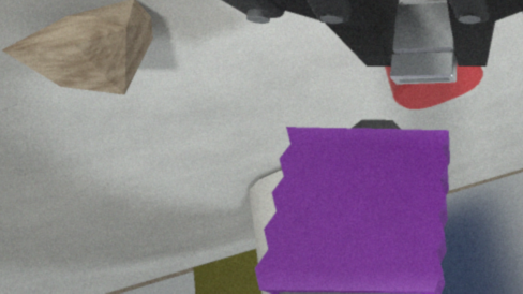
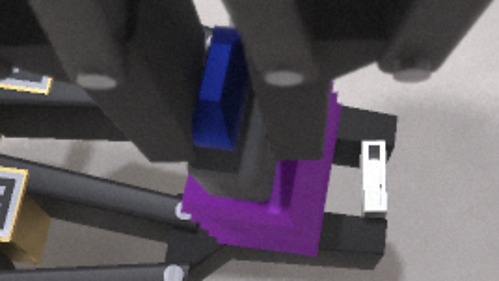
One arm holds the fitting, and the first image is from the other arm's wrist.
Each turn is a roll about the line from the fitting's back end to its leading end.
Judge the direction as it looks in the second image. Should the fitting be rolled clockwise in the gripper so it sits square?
No

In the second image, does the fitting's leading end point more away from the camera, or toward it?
Away

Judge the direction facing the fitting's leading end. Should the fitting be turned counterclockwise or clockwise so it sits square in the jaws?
Clockwise
